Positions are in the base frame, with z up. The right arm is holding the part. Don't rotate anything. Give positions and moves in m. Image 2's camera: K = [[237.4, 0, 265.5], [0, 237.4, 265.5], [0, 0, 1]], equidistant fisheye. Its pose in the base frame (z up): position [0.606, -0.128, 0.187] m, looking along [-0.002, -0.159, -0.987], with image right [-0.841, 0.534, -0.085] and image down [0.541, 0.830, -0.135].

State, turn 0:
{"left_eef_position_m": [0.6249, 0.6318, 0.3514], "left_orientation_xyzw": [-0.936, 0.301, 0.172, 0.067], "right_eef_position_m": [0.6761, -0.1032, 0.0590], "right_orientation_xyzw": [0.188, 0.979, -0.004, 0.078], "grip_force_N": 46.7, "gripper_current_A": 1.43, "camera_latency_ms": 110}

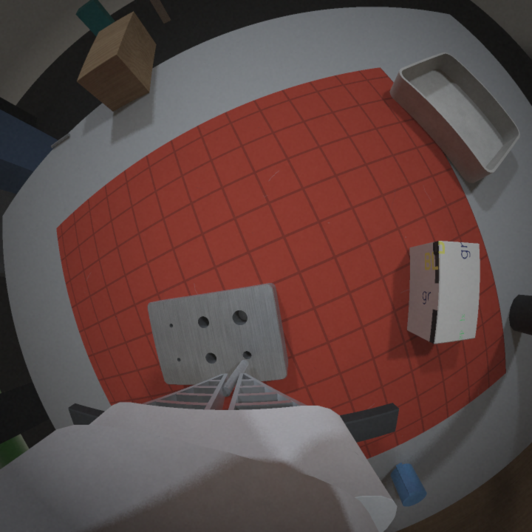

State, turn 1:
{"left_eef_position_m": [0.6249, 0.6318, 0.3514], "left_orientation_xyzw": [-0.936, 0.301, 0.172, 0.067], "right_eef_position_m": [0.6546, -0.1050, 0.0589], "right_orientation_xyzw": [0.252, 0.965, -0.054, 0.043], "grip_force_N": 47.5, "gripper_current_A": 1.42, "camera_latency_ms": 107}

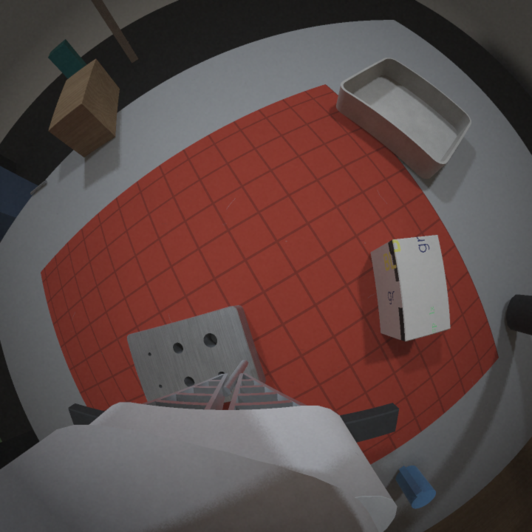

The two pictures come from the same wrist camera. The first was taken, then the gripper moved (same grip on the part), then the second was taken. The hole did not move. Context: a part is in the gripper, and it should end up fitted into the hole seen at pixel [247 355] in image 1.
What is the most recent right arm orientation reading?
[0.252, 0.965, -0.054, 0.043]
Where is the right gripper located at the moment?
[0.6546, -0.1050, 0.0589]
